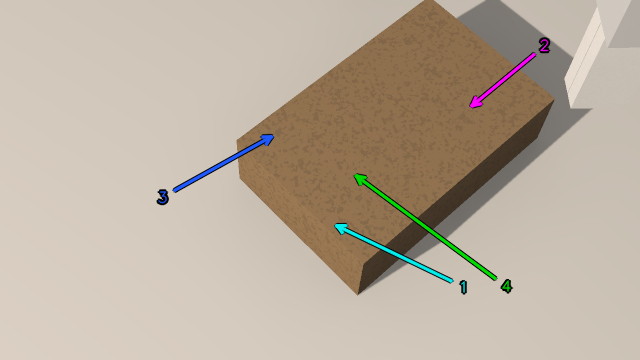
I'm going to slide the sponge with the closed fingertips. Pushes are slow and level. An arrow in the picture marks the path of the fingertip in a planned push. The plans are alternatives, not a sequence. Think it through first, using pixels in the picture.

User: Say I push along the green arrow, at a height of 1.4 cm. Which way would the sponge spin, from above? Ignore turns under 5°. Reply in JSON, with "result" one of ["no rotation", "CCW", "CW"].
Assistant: Center of mass: [395, 139]
Path: [495, 278] to [356, 176]
Looking along the push, its line passes 2.2 cm left of the center of mass.
Pushing on the left turns it clockwise.
Answer: {"result": "CW"}

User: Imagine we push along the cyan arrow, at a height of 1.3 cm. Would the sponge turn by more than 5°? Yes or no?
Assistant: Center of mass: [395, 139]
Path: [451, 281] to [336, 225]
Looking along the push, its line passes 4.2 cm left of the center of mass.
Pushing on the left turns it clockwise.
Answer: Yes
